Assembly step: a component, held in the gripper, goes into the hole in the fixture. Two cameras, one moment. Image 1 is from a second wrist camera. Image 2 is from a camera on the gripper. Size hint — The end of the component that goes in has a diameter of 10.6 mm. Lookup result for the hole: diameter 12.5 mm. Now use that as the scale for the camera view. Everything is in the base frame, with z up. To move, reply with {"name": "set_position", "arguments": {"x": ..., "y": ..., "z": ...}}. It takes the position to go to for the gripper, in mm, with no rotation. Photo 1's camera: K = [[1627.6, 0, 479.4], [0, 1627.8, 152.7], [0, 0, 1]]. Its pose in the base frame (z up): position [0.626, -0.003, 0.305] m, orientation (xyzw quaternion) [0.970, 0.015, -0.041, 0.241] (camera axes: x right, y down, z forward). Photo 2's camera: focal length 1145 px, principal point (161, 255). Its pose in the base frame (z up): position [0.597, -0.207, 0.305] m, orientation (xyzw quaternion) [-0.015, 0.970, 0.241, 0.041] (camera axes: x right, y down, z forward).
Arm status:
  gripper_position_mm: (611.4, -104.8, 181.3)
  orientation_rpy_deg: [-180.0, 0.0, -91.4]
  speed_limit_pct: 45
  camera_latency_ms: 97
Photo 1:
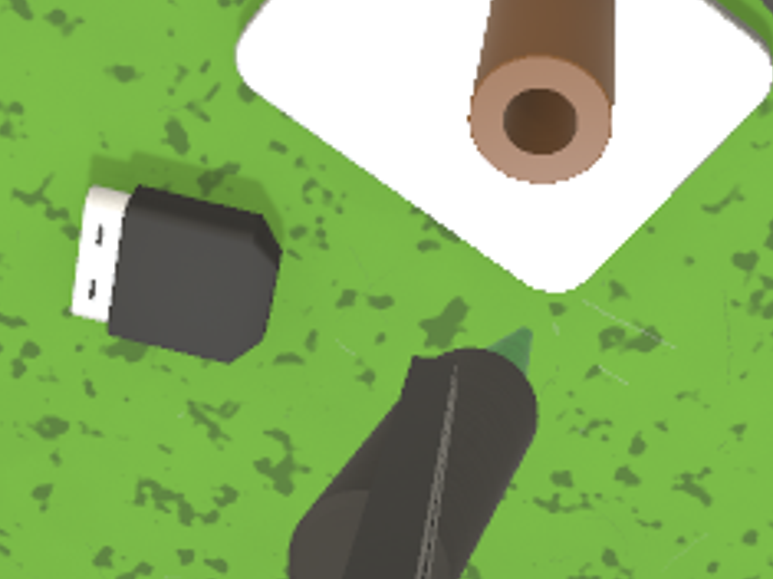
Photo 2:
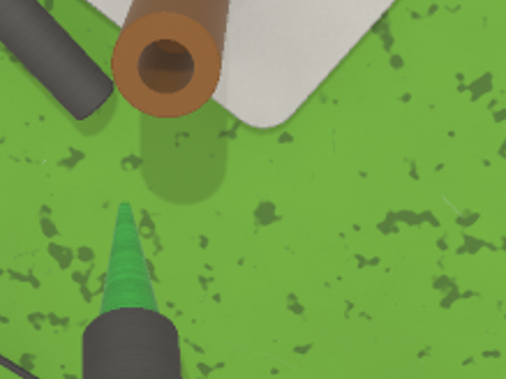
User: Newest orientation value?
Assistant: [-180.0, 0.0, -91.4]
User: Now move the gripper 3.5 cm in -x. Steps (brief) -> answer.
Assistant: Now at (611.4, -104.8, 181.3)
Move by (-35.0, 0.0, 0.0)
x: 611.4 - 35.0 = 576.4
y: -104.8 + 0.0 = -104.8
z: 181.3 + 0.0 = 181.3
Answer: {"name": "set_position", "arguments": {"x": 576.4, "y": -104.8, "z": 181.3}}
